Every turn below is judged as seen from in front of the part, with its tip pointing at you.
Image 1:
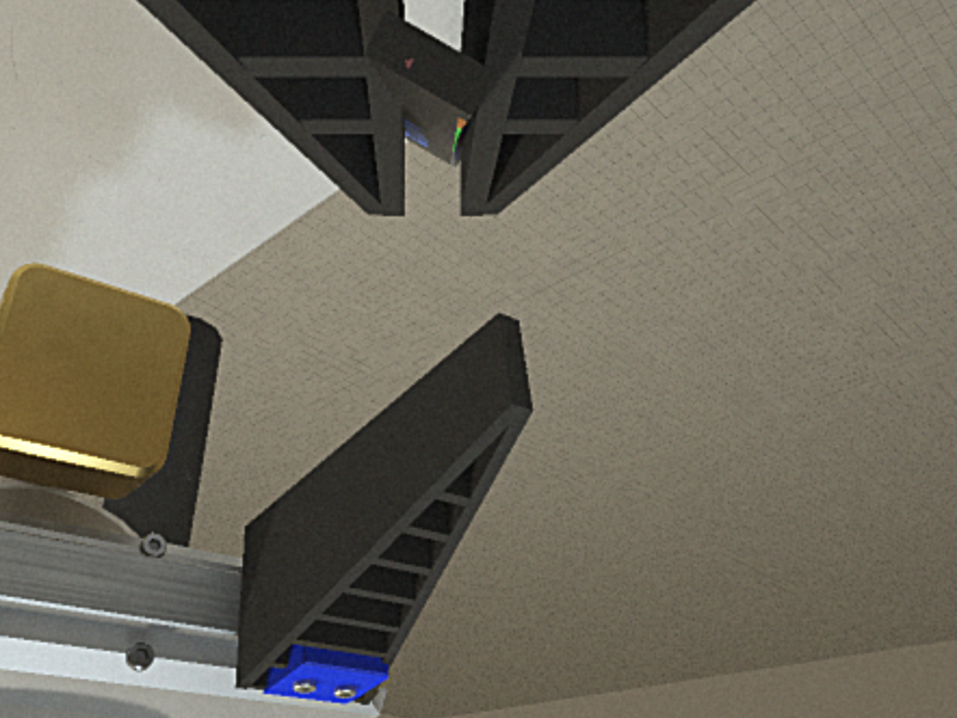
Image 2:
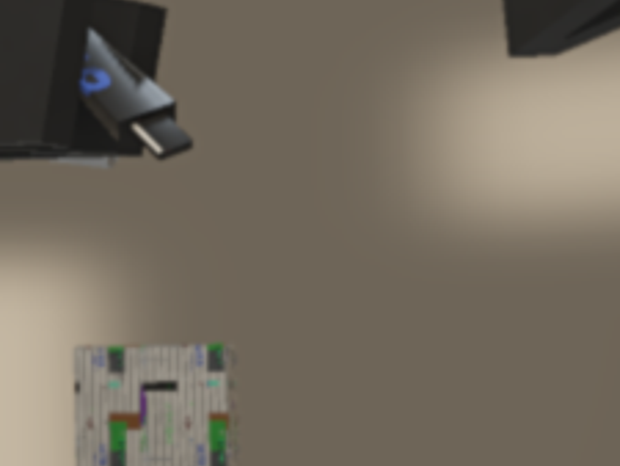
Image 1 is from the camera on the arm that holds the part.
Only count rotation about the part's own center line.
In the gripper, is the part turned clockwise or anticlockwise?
anticlockwise

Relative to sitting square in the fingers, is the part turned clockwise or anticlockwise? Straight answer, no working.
anticlockwise

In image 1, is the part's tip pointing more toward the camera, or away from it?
away
